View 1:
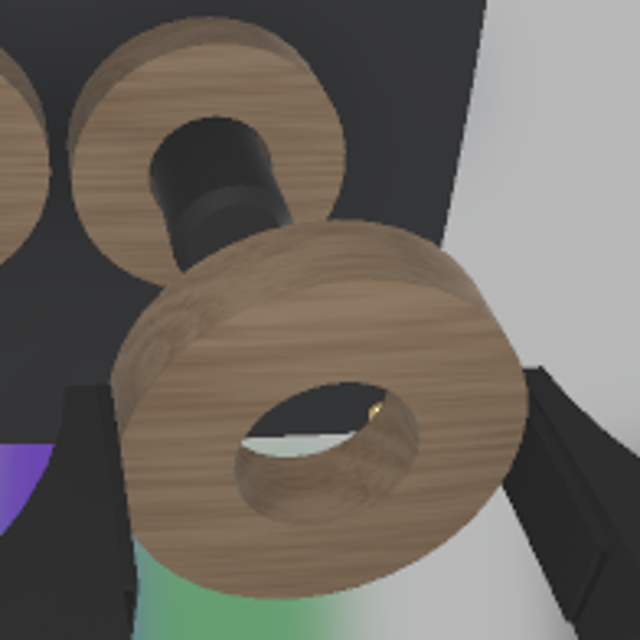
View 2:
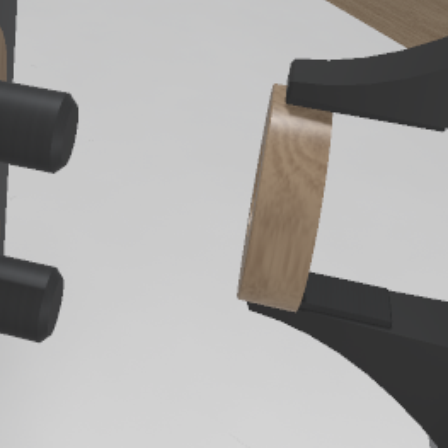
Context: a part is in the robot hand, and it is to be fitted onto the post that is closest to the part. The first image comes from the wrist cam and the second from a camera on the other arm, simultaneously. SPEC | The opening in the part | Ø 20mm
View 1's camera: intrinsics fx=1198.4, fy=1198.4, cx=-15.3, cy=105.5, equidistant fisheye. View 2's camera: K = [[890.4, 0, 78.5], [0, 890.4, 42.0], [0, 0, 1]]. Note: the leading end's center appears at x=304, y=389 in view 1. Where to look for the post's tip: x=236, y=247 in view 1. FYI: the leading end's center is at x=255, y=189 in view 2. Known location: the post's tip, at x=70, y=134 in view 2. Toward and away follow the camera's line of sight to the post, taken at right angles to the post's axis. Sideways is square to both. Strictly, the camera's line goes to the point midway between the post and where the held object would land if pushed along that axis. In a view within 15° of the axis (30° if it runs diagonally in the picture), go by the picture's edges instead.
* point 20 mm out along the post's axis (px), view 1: x=263, y=329
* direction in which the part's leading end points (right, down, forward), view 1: [0.00, -0.42, 0.91]
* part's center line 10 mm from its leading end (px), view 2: x=304, y=199
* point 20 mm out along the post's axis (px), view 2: x=159, y=152
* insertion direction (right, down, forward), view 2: [-0.97, -0.17, 0.20]
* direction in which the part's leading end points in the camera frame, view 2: [-0.97, -0.17, 0.20]
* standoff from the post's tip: 41 mm
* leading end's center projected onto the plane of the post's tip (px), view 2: x=62, y=150
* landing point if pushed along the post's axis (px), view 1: x=238, y=205
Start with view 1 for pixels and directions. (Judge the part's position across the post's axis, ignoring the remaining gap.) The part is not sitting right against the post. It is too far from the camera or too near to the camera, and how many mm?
Too near to the camera, by 6 mm.
